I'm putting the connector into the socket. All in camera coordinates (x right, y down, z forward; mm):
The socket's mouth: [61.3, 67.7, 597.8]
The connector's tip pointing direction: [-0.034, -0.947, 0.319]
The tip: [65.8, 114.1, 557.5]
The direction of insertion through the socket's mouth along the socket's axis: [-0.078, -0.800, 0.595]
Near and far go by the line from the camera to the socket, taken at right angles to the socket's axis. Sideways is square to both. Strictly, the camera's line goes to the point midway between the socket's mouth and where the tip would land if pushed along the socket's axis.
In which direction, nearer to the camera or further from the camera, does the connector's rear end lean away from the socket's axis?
Further
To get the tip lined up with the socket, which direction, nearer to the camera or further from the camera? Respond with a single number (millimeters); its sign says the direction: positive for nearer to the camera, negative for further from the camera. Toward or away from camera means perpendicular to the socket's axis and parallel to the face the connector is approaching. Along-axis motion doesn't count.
-4.7
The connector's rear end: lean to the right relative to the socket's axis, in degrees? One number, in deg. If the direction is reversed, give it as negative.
-5
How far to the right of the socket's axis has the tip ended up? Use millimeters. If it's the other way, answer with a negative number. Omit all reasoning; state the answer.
0.4
